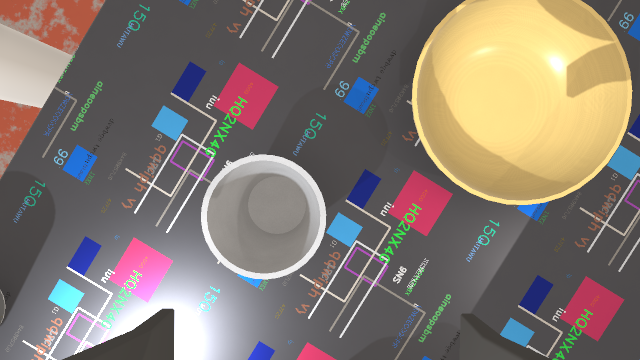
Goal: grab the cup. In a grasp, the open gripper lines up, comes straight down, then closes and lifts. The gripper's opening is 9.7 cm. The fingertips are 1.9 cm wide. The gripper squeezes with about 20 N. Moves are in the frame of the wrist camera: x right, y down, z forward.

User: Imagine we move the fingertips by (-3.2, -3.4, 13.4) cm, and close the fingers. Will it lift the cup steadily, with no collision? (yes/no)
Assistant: yes

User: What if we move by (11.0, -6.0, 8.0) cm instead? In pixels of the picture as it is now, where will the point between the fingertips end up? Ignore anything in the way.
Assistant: (527, 168)

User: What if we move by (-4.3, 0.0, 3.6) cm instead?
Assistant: (215, 307)

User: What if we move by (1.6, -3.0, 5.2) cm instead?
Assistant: (352, 232)
